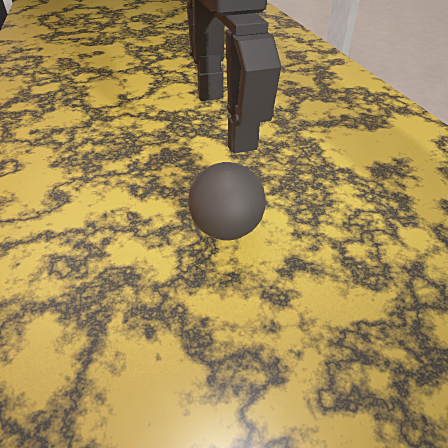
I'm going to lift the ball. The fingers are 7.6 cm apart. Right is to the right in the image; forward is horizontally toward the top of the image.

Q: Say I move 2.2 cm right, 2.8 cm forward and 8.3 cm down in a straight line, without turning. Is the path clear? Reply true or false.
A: false
